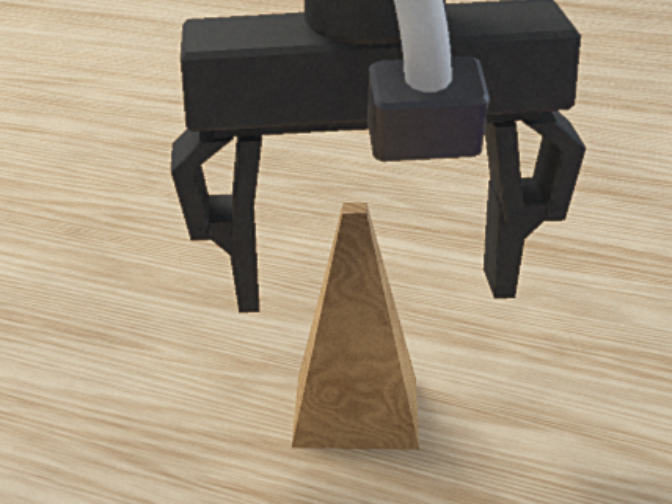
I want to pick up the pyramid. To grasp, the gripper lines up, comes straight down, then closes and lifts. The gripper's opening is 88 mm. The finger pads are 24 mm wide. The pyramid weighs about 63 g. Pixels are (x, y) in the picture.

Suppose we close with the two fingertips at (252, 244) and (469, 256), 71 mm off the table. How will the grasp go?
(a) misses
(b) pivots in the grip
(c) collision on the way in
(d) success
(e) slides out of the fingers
d
